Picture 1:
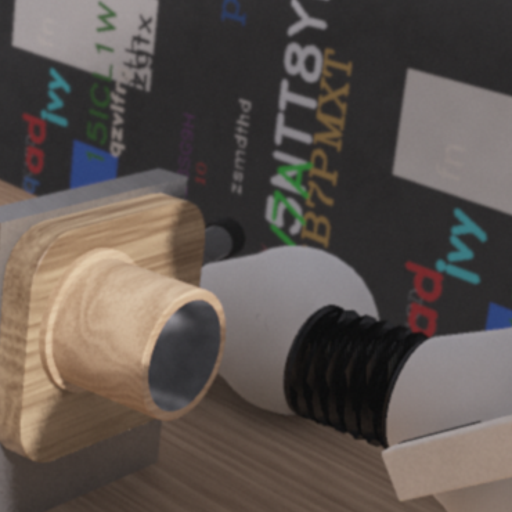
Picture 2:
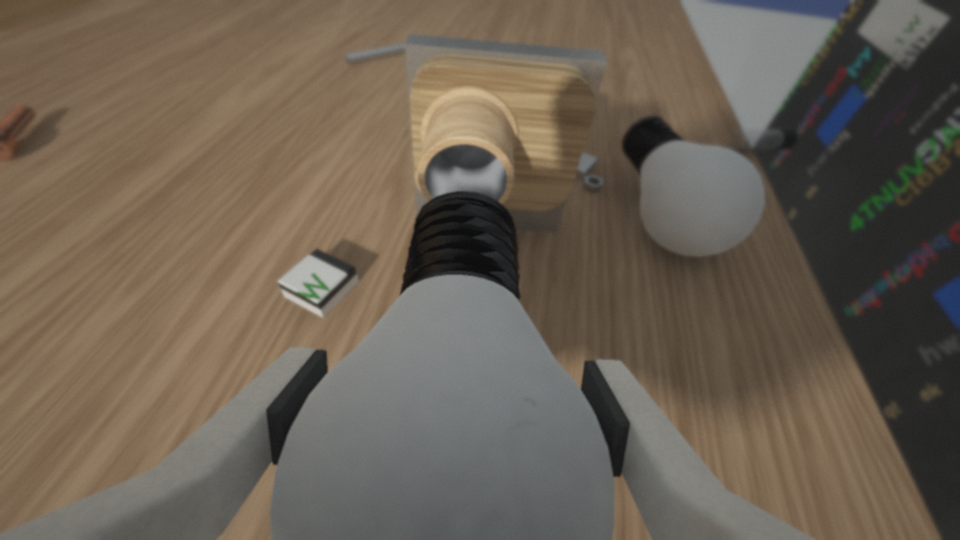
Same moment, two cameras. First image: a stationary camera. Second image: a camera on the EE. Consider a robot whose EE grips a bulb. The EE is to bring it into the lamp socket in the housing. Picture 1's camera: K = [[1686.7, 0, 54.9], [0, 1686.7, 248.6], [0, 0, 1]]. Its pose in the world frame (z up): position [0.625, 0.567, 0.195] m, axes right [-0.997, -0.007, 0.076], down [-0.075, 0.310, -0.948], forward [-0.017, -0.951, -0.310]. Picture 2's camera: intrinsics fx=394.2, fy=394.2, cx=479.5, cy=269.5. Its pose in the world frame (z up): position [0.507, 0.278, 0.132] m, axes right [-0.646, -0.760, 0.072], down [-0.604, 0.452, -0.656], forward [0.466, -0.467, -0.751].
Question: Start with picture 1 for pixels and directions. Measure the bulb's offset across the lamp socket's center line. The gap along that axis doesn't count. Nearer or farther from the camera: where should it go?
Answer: farther
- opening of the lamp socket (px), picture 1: (185, 355)
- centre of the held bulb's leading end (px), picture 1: (314, 359)
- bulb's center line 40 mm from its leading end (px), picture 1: (482, 419)
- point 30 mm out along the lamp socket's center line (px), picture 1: (294, 397)
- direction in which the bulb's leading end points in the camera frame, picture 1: [-0.74, -0.26, 0.62]
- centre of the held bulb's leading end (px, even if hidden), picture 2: (465, 229)
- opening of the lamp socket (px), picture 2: (465, 181)
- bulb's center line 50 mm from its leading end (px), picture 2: (451, 435)
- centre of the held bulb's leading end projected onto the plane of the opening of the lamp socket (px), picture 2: (470, 155)
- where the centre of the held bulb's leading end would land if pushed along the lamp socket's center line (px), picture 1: (192, 315)
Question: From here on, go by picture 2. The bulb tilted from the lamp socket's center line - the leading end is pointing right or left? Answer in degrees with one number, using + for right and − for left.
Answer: 0
